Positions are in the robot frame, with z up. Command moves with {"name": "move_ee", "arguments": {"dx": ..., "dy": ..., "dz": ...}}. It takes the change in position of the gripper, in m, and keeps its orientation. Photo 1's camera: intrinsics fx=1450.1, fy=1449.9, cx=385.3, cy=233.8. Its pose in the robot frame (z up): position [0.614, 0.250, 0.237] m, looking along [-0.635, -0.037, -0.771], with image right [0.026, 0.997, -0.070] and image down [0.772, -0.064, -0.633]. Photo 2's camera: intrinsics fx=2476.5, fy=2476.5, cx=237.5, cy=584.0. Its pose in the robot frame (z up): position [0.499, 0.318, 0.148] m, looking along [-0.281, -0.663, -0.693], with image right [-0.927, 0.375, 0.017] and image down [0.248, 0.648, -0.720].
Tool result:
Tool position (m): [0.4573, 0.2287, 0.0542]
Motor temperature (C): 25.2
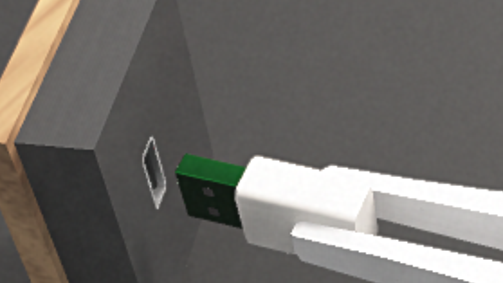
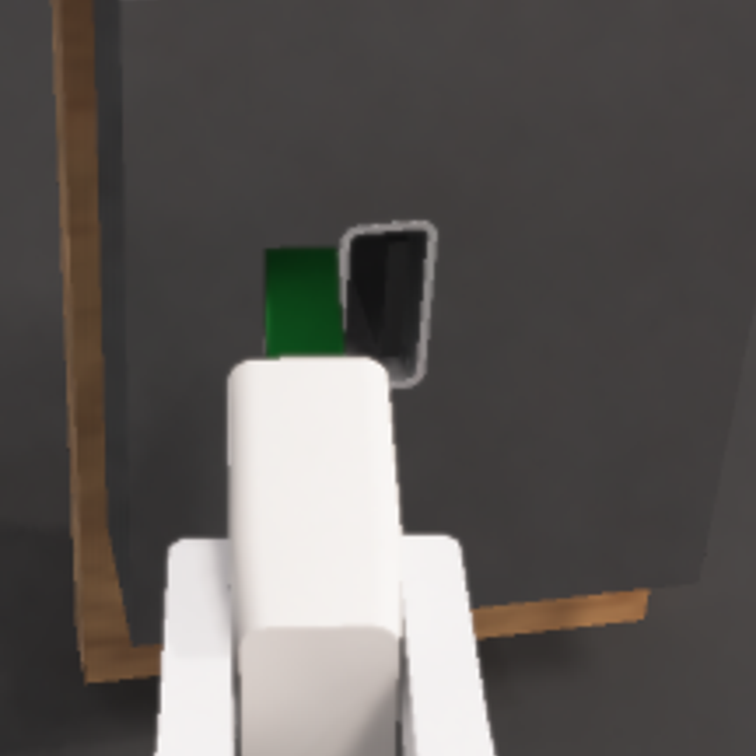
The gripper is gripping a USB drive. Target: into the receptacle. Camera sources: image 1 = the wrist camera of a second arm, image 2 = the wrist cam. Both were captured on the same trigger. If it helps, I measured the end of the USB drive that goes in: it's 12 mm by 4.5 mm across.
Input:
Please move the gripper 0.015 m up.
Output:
{"name": "move_ee", "arguments": {"dx": 0.0000, "dy": 0.0000, "dz": 0.0150}}
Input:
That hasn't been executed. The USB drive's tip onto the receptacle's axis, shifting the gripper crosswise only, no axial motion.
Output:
{"name": "move_ee", "arguments": {"dx": -0.0075, "dy": 0.0016, "dz": -0.0068}}
